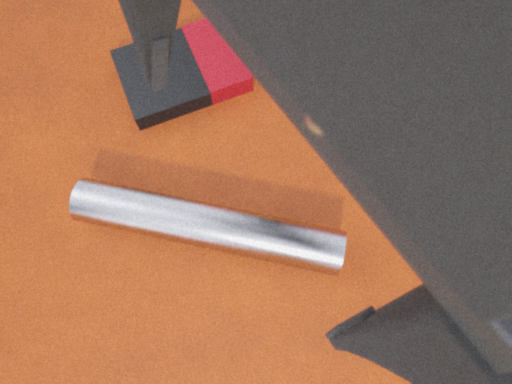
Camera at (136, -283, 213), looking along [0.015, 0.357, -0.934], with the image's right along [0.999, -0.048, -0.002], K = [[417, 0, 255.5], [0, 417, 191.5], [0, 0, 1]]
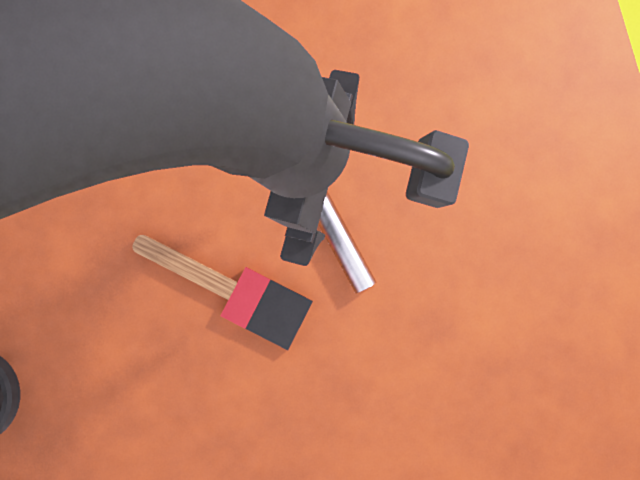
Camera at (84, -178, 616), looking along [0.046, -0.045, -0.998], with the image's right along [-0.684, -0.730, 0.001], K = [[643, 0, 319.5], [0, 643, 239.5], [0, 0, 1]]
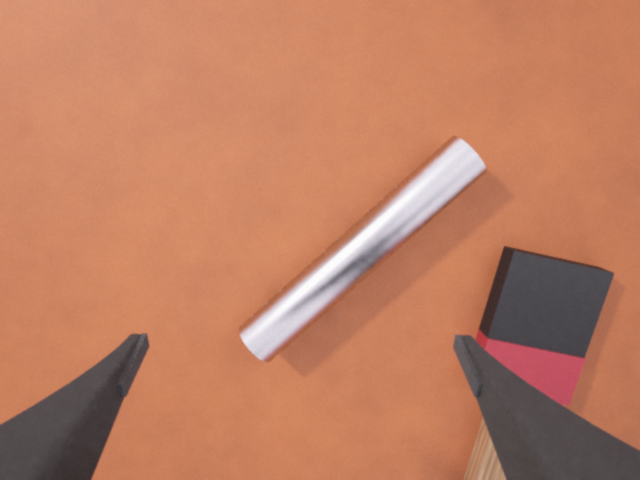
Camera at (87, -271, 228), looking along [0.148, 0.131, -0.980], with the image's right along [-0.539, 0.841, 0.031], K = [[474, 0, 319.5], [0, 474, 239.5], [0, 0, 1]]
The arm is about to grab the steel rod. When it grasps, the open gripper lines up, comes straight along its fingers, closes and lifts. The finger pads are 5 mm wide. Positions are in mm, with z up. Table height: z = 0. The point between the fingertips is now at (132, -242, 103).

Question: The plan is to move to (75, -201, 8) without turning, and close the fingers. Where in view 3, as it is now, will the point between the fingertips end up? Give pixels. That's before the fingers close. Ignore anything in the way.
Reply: (443, 207)

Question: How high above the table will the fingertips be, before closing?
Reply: 8 mm

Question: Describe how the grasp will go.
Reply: It swings in the fingers, since they grip too far from its center of mass.

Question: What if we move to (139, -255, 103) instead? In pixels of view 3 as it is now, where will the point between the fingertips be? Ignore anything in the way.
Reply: (252, 337)

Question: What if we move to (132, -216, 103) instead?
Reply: (380, 385)

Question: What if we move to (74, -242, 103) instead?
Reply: (420, 164)

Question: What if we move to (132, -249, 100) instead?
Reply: (283, 325)
